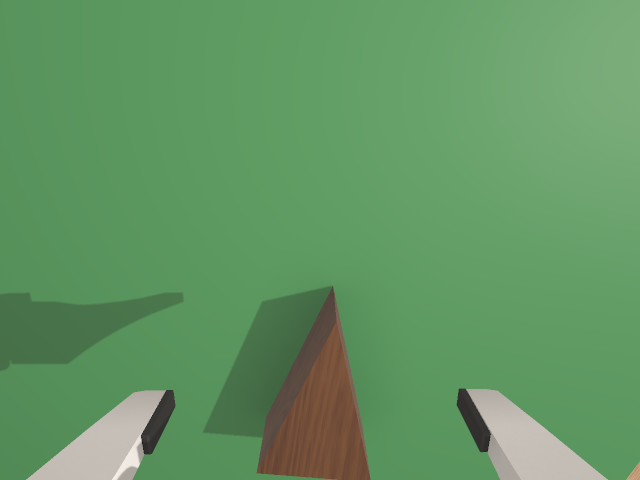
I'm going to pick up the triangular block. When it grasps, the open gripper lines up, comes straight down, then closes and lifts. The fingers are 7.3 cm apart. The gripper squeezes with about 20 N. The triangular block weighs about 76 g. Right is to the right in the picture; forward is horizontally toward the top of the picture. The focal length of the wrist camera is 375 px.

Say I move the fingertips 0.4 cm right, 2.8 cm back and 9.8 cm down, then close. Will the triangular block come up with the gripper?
Yes

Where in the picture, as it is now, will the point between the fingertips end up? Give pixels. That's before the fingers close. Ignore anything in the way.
(323, 312)

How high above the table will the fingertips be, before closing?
2.0 cm

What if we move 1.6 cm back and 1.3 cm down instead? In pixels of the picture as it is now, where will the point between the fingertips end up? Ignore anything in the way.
(316, 410)

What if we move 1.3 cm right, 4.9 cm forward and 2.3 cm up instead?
(398, 246)

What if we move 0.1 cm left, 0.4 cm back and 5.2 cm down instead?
(314, 314)
